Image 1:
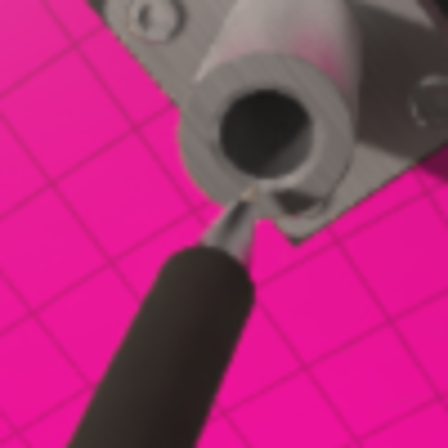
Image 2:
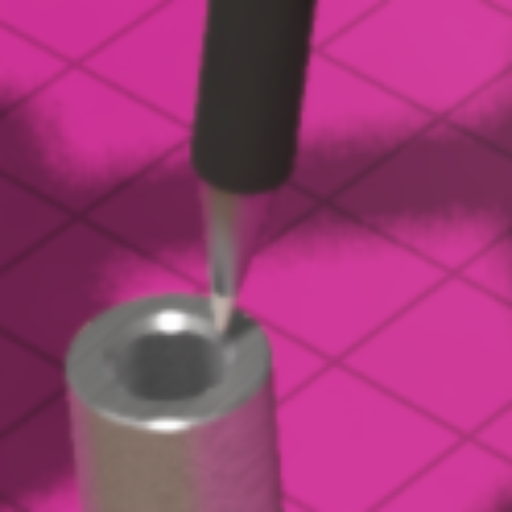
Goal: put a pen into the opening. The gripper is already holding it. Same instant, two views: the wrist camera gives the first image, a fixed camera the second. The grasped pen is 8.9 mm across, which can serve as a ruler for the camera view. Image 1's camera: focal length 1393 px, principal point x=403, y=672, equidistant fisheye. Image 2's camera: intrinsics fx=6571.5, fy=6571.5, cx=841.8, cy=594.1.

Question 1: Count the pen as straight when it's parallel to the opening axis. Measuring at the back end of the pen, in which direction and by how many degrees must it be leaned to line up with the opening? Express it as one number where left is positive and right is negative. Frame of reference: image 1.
-6°
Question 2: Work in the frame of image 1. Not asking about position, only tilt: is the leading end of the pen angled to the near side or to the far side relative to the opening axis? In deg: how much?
Near side, 9 degrees
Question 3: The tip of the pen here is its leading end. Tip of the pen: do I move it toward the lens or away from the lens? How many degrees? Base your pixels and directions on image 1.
Away from the lens, 9°
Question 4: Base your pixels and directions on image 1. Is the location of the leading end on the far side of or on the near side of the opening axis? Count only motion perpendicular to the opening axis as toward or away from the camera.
Far side
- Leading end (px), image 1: x=255, y=189
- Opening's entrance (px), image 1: x=266, y=137
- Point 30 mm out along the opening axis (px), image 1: x=238, y=244
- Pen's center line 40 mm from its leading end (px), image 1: x=145, y=418
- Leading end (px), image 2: x=220, y=328
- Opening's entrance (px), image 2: x=169, y=357
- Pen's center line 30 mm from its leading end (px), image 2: x=252, y=75
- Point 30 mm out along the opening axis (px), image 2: x=144, y=82
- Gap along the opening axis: 2.8 mm
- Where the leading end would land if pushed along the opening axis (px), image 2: x=222, y=352
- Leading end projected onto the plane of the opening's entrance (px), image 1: x=257, y=180
